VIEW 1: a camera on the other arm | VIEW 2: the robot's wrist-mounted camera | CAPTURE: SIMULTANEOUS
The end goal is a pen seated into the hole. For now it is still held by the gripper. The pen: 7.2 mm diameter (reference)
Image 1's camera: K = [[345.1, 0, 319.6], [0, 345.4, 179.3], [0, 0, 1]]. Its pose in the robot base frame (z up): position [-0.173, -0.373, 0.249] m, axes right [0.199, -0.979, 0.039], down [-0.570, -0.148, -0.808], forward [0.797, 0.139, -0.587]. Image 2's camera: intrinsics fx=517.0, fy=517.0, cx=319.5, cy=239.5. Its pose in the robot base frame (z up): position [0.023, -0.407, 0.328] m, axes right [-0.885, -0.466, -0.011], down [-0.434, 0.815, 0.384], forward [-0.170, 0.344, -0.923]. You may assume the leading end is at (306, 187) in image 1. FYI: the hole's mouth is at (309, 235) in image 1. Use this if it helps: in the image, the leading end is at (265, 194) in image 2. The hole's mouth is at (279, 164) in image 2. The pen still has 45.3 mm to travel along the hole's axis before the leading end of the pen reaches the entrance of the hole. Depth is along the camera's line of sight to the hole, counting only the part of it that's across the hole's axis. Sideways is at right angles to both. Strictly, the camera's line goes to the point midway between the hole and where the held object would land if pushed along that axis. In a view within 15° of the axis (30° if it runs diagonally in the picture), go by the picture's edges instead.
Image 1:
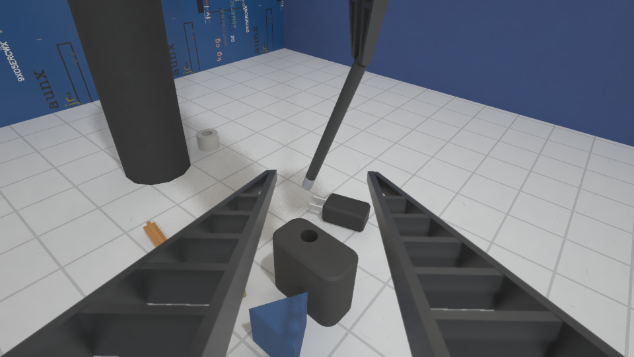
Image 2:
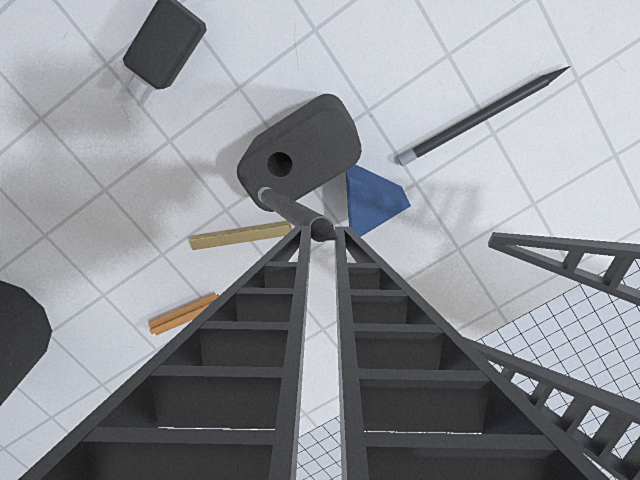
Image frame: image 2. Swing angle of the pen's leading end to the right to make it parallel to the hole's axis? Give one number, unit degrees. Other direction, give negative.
10
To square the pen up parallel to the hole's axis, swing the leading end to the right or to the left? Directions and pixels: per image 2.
Right
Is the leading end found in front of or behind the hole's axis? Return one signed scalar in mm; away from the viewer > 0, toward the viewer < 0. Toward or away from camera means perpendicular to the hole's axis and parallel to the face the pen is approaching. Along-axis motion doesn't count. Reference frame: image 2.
3
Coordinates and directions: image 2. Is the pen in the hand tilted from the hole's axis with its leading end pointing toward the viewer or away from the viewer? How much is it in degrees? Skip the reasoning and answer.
Away, 16°
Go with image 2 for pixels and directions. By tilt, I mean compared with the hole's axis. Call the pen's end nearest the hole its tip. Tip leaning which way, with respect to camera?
Away from the camera.
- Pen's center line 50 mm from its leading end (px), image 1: (329, 134)
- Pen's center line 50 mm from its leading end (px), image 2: (286, 207)
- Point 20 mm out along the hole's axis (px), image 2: (276, 174)
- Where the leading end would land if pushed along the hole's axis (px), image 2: (274, 169)
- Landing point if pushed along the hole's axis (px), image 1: (305, 233)
